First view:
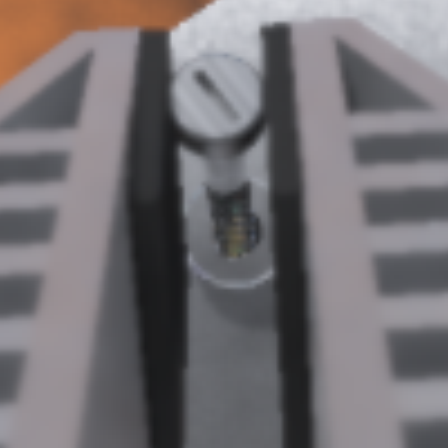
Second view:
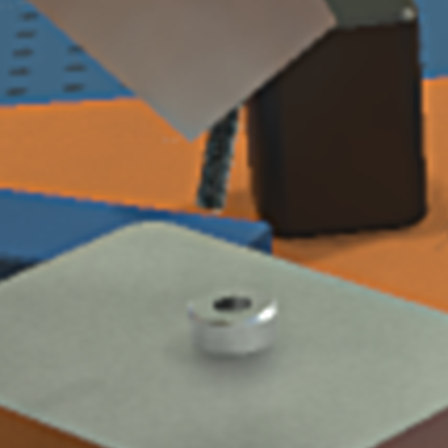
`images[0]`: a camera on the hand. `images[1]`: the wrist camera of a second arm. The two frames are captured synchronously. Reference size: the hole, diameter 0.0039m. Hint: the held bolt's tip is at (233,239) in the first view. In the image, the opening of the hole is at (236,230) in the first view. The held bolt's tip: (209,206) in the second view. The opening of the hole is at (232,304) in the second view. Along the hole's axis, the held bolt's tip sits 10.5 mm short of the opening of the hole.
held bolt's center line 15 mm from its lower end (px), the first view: (224,164)
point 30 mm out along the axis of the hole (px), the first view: (230,190)
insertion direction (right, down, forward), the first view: [-0.04, 0.12, 0.99]
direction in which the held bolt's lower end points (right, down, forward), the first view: [-0.01, 0.36, 0.93]
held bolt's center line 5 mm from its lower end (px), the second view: (218,157)
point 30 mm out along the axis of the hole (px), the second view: (210,12)
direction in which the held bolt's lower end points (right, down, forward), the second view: [-0.17, 0.92, 0.35]
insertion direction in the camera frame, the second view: [0.07, 0.91, 0.41]
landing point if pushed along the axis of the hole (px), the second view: (216,306)
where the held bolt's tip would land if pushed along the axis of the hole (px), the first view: (235,250)
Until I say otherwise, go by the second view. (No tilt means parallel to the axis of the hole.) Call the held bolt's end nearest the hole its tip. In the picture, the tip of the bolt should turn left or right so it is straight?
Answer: right
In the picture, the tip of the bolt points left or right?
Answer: left
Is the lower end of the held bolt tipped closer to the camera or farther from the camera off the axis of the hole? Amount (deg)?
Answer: 4 deg closer
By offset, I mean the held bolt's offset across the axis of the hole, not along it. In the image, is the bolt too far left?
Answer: Yes
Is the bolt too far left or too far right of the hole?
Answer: left
